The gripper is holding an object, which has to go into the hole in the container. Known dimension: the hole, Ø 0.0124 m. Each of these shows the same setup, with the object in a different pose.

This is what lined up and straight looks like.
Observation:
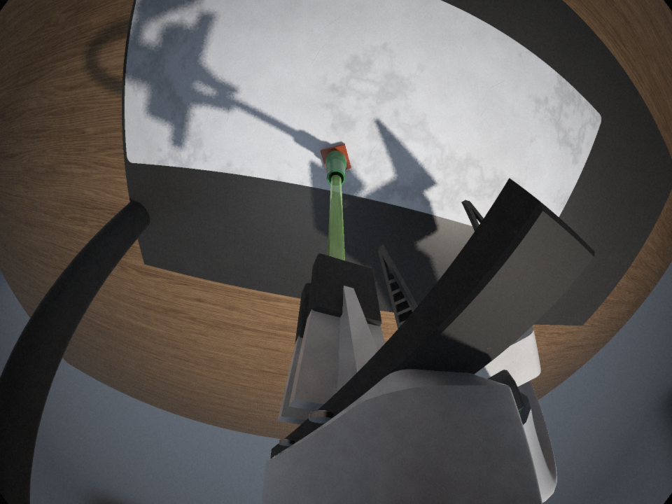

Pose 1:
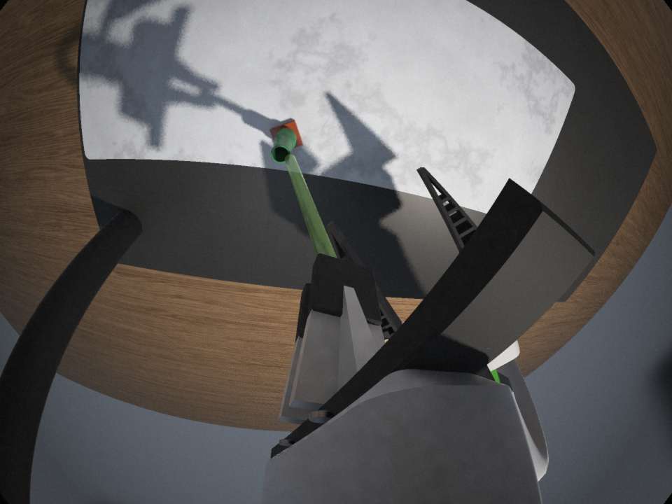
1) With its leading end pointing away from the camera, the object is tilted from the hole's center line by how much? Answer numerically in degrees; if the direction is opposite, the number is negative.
-3
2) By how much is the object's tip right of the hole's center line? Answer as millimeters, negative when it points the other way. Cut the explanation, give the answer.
7.9
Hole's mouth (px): (280, 154)
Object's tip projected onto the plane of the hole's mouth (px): (290, 157)
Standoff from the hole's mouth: 3.7 mm

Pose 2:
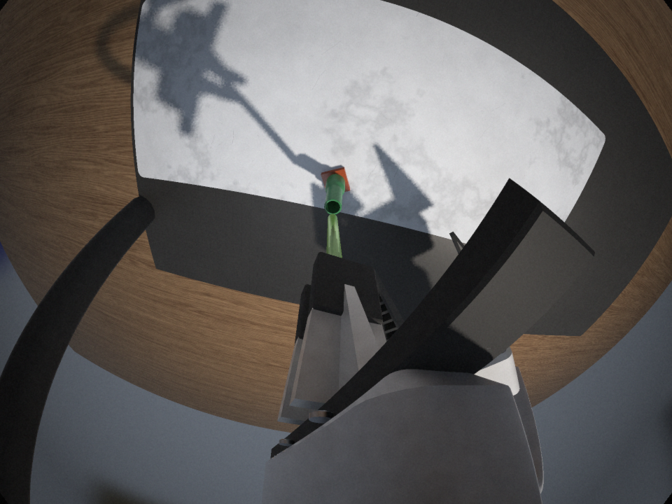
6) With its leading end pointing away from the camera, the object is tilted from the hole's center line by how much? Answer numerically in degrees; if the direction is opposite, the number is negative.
18
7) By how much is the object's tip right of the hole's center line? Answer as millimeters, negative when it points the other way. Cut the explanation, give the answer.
0.8
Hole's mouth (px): (332, 207)
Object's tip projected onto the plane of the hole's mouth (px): (333, 212)
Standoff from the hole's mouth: 10.0 mm
